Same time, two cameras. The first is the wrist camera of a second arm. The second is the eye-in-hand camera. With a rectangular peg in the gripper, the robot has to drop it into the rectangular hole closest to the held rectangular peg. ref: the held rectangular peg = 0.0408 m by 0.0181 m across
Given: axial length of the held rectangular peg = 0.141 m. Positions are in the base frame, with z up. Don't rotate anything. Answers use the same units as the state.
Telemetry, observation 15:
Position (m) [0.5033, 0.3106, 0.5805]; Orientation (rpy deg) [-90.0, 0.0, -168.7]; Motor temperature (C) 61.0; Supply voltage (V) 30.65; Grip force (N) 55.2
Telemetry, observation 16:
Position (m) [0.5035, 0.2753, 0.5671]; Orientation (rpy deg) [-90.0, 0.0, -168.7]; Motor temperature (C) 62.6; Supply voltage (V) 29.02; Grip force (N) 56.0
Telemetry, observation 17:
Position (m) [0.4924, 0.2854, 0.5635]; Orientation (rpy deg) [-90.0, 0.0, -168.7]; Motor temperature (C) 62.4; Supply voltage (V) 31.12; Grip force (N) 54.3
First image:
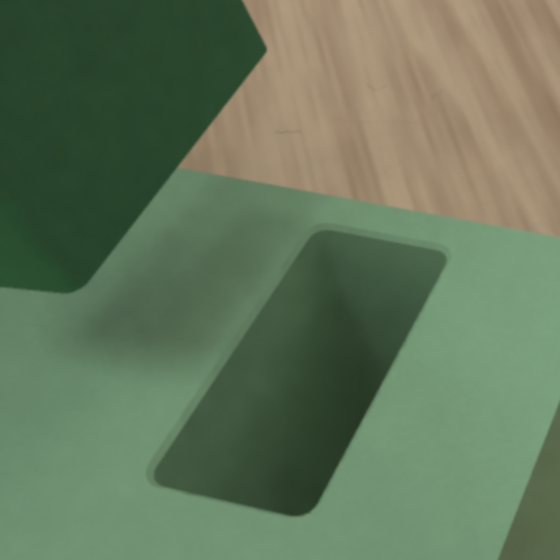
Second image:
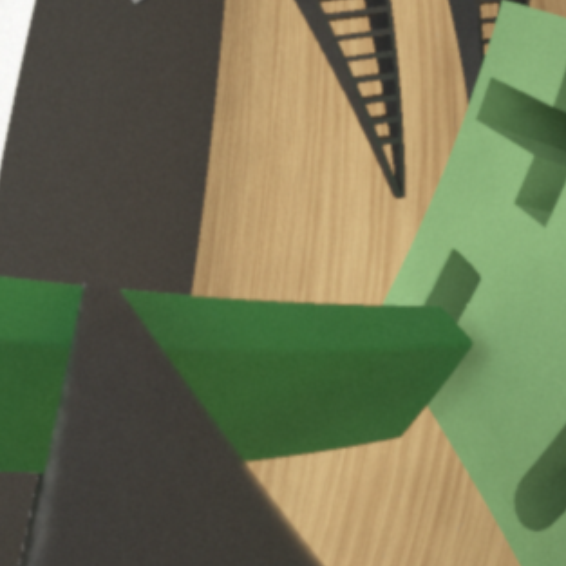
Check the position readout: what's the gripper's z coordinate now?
0.5635
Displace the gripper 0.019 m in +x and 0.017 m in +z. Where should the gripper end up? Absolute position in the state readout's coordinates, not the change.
[0.5114, 0.2854, 0.5805]
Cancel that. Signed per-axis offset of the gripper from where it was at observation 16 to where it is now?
[-0.0111, 0.0101, -0.0036]
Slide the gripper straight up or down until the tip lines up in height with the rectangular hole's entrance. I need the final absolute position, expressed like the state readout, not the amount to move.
[0.4924, 0.2854, 0.5449]
